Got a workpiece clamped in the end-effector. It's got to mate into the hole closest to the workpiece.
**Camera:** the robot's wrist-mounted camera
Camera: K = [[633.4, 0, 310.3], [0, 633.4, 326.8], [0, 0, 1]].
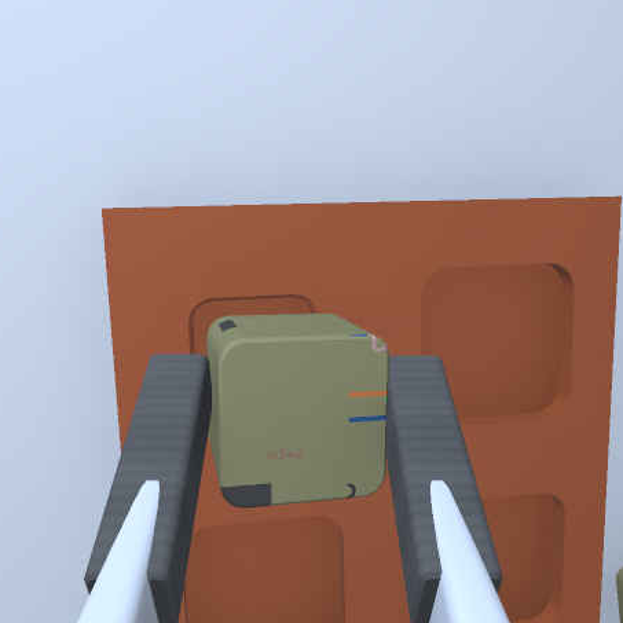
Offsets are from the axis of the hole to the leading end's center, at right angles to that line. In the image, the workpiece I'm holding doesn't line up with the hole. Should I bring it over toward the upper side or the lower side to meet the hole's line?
lower

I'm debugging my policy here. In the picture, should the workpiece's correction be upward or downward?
Downward

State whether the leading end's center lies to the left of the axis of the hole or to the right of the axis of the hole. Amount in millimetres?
Right, 2 mm

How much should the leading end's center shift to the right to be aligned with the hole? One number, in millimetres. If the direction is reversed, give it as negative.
-2

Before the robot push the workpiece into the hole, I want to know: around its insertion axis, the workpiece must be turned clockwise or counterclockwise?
Counterclockwise

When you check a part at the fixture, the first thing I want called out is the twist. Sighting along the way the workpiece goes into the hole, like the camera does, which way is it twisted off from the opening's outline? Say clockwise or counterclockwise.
clockwise

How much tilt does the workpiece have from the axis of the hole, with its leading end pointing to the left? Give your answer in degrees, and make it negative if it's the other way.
4

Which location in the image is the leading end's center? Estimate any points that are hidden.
(278, 383)

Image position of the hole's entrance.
(256, 360)

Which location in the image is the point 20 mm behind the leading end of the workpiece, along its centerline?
(301, 415)

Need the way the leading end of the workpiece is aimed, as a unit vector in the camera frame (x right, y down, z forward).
[-0.23, -0.16, 0.96]

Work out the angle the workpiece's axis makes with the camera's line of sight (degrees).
18°

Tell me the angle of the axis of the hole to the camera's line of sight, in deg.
13°

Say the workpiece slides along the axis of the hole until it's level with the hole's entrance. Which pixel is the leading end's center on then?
(263, 350)
